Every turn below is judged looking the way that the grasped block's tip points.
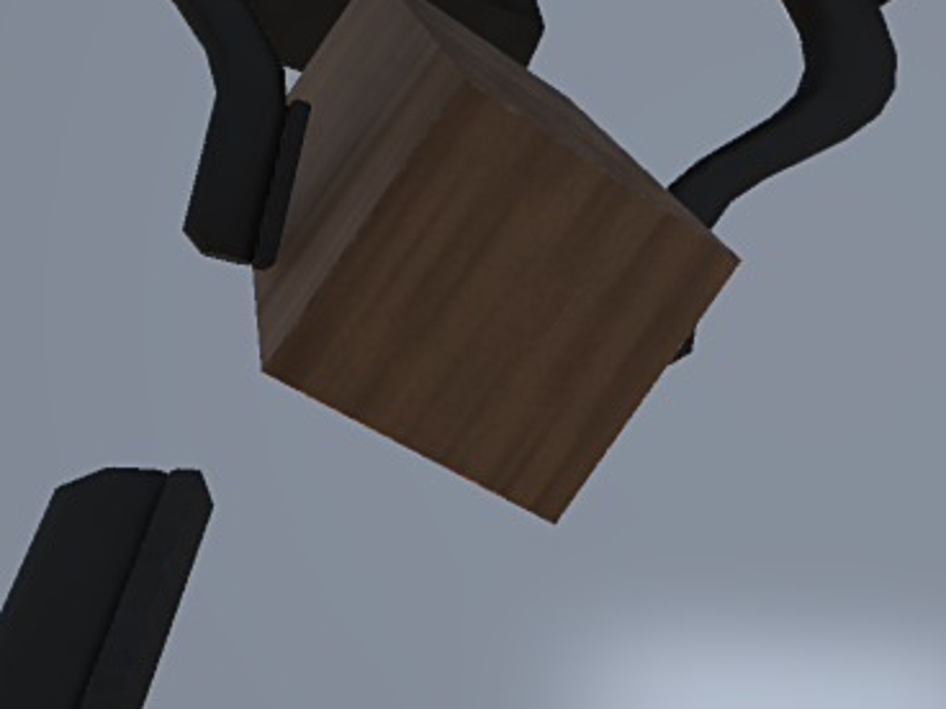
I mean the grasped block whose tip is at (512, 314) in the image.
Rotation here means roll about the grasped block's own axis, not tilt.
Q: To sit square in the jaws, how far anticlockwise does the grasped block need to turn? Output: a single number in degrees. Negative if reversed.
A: -16.8
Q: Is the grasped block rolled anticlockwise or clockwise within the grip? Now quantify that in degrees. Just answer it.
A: anticlockwise, 16.8°
